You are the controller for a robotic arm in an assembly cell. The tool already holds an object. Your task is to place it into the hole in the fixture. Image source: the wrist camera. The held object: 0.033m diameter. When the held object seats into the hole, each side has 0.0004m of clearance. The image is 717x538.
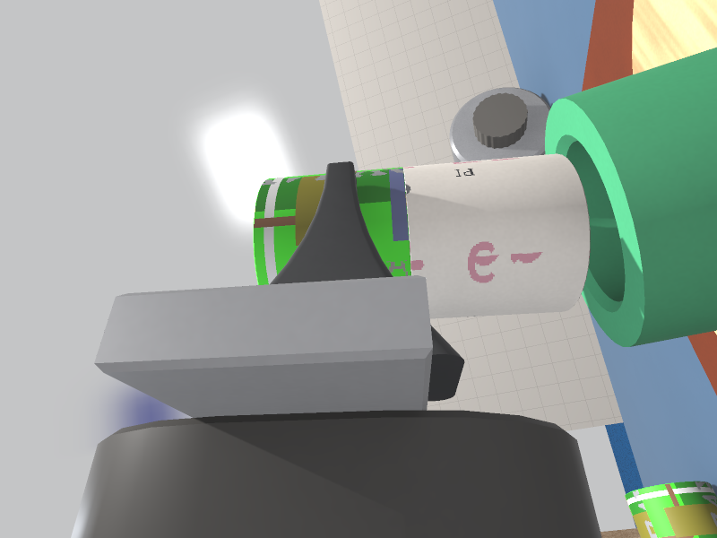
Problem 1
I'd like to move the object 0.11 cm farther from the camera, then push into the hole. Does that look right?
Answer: No. That move goes the wrong way. Tilt the object's rear end 10.9 deg down in the image and 8.9 deg farther from the camera, pivoting on its leading end. Shift the object 0.11 cm closer to the camera. Then push it straight in.
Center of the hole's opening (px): [584, 224]
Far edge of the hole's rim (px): [566, 229]
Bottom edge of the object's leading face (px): [562, 311]
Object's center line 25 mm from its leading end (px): [438, 241]
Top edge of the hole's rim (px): [562, 146]
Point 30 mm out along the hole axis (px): [441, 261]
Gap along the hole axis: 0.53 cm
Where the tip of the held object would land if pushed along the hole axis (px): [583, 226]
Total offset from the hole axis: 0.12 cm
